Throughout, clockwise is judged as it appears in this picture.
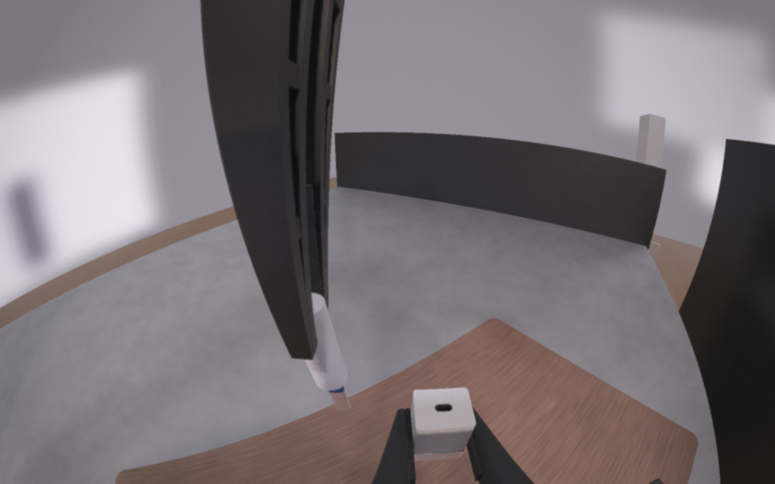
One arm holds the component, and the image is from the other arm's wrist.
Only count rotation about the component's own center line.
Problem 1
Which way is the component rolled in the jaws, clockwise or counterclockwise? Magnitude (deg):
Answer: 1 deg counterclockwise
